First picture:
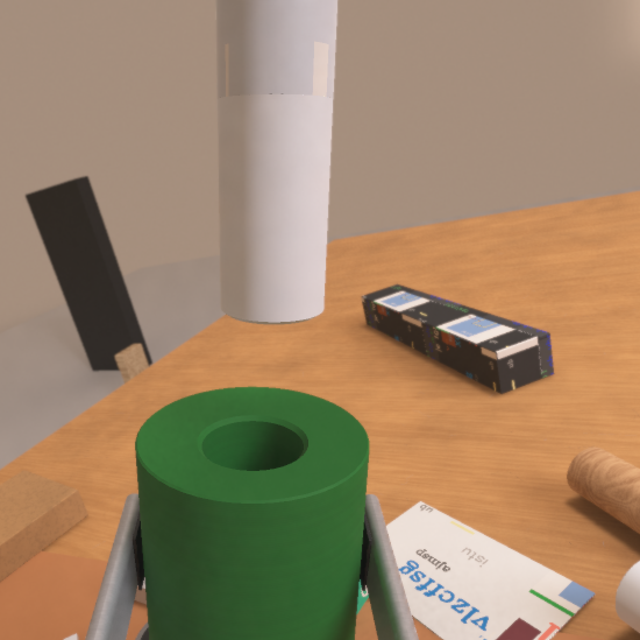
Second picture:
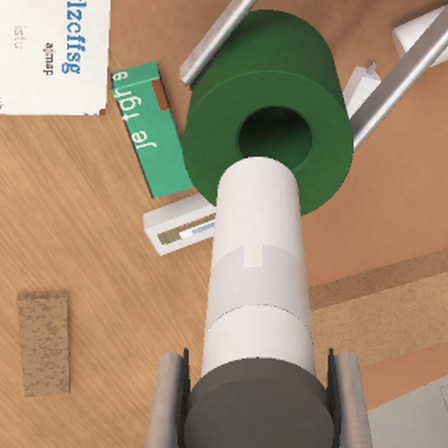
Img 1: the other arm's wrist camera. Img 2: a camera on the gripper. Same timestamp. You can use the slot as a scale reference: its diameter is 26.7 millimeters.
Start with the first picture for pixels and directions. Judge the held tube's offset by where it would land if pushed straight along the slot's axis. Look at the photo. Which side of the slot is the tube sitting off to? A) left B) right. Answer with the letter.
B
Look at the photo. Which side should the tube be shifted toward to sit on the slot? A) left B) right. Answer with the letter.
A
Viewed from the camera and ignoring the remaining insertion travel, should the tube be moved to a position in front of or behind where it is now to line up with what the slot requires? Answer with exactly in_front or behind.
in_front
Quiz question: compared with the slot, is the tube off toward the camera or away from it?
Away from it
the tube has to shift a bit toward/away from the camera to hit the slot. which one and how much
toward, 4.2 mm
